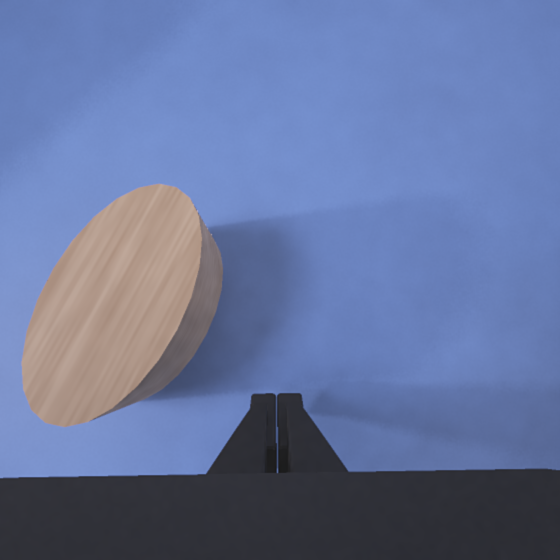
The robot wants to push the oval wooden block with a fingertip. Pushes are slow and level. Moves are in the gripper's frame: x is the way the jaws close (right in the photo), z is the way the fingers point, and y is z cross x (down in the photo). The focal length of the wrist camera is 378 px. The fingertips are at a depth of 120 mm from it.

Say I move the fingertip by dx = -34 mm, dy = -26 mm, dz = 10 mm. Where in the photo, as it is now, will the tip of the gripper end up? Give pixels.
[173, 321]

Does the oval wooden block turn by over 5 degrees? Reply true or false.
false

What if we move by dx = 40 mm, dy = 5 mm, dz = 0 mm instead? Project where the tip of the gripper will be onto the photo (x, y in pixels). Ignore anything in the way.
[399, 420]
